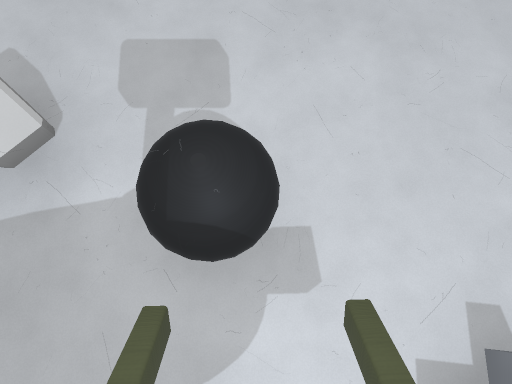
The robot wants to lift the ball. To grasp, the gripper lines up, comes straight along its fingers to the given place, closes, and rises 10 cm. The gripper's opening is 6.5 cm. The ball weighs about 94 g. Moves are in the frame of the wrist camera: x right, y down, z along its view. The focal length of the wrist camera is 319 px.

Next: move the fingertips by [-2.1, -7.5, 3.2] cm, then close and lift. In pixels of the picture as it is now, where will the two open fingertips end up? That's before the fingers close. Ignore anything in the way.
[143, 132] and [280, 128]

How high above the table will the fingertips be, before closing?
4.7 cm

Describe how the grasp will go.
It slips out of the fingers as they lift.
